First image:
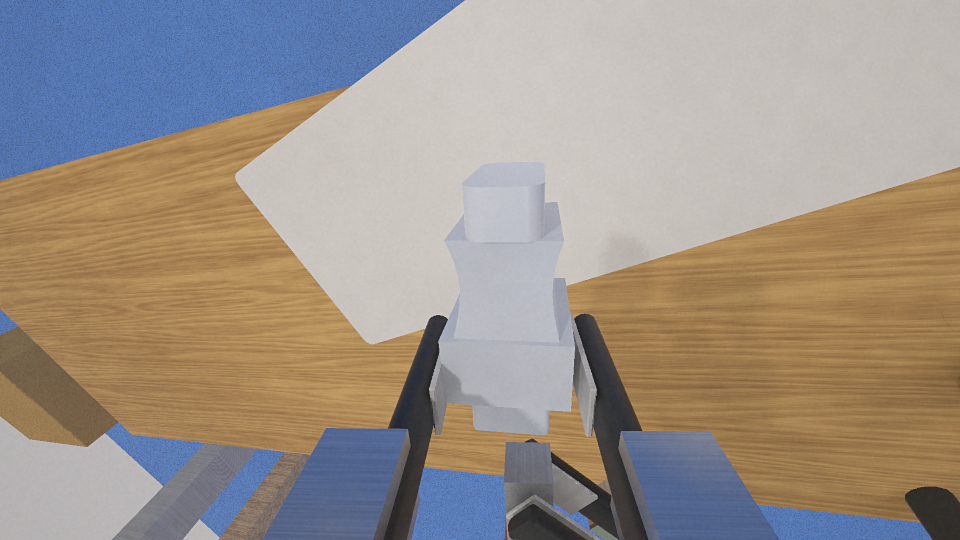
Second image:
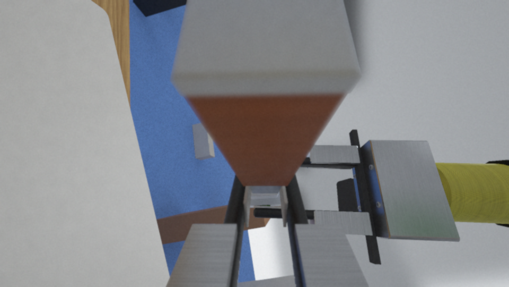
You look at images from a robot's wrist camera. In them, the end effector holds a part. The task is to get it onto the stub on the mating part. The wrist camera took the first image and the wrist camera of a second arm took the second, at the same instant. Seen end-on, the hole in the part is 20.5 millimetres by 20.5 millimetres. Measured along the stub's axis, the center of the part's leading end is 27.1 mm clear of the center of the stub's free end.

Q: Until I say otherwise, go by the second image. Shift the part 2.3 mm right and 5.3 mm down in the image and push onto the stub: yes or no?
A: No. Twist the part 2.9° counterclockwise, as seen from its rear end. Then make that move, and slide it straight on.
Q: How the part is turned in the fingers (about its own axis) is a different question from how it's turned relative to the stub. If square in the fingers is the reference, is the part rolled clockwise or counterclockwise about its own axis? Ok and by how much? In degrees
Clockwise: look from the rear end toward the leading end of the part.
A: Clockwise, 4.9°
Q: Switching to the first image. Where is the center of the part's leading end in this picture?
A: (513, 405)
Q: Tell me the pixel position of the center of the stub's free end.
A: (528, 461)
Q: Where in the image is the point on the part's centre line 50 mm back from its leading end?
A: (510, 289)
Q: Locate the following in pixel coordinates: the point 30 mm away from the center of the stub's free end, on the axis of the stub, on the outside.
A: (526, 403)
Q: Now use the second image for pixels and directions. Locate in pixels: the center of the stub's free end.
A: (265, 180)
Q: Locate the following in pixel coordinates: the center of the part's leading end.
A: (262, 180)
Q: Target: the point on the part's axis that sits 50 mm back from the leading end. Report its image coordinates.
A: (264, 189)
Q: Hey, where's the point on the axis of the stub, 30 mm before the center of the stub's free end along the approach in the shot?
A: (265, 186)
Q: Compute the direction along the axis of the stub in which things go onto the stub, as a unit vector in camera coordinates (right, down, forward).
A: [-0.03, -0.37, -0.93]
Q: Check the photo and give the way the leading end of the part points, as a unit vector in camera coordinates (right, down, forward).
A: [-0.05, -0.39, -0.92]
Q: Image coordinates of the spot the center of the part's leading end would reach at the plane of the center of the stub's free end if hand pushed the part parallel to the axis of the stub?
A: (262, 173)
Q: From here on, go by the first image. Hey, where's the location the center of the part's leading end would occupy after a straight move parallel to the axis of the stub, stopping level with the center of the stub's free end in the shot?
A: (515, 456)
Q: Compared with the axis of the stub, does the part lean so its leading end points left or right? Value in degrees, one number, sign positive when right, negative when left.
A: -1.1
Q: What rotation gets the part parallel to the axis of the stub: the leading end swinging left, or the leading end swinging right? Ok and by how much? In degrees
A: Right, 1.1°
